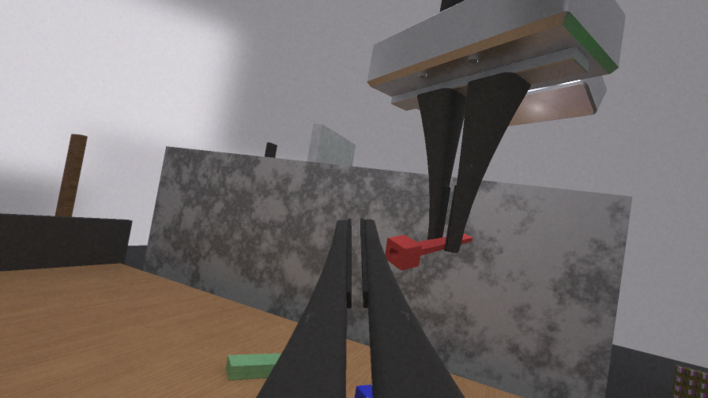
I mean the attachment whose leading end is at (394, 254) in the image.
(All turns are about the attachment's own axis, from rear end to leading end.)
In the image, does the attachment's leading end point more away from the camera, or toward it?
Toward

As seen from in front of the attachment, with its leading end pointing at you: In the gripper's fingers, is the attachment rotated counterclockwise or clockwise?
Clockwise
